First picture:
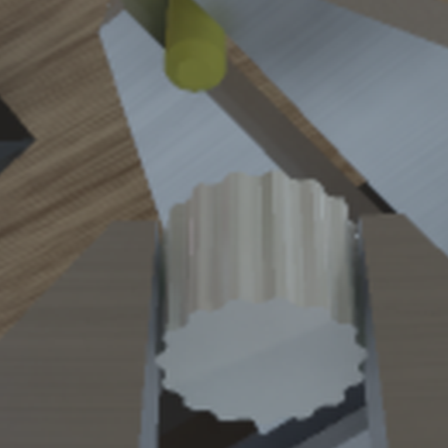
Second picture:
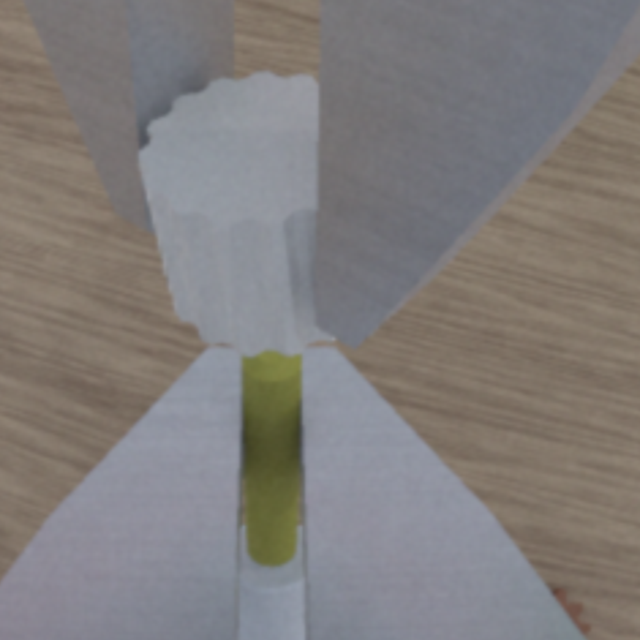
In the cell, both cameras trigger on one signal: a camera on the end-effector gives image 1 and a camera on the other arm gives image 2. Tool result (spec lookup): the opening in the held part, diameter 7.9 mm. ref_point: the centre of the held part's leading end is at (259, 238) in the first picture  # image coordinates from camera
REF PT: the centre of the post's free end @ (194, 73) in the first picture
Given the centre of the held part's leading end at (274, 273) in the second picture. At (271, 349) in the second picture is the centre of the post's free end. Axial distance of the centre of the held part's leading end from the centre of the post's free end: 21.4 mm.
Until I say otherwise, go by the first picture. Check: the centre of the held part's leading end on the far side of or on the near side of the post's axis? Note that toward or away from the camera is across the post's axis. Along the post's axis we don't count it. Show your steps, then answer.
The first picture: leading end at (259, 238), post at (194, 73)
The second picture: leading end at (274, 273), post at (271, 349)
Let g be the gap along the axis, d the offset away from the first picture's camera, and s the offset to the right in the first picture
s ≈ 7.6 mm
In the first picture it looks 17.8 mm out along the axis: 0.53 g + 0.84 d - 0.04 s = 17.8
In the second picture it looks 7.6 mm out along the axis: 0.71 g - 0.52 d - 0.47 s = 7.6
Solving: g = 21.6 mm, d = 8.0 mm
So: far side

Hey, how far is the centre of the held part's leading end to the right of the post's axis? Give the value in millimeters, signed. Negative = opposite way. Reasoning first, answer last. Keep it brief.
Leading end at (259, 238), post at (194, 73)
Gap along the axis ≈ 21.4 mm
Pushed straight on, it lands at (256, 128)
Its miss has a component of 63.0 px right
Scale that way ≈ 8.28 px/mm
Offset = 63.0 / 8.28 = 7.6 mm
So: 7.6

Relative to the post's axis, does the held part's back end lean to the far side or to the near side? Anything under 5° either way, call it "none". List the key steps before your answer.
If it were straight, the held part would be seen about 39° from end-on
It's seen about 48° from end-on
Its back end leans 48 - 39 = 9° to the far side, so its leading end points to the near side
So: far side
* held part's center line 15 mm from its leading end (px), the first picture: (261, 346)
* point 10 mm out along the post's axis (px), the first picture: (192, 120)
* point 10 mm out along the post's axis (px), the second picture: (271, 287)
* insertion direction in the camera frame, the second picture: [0.00, 0.82, 0.57]
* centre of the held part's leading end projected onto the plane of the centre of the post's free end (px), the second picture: (274, 416)
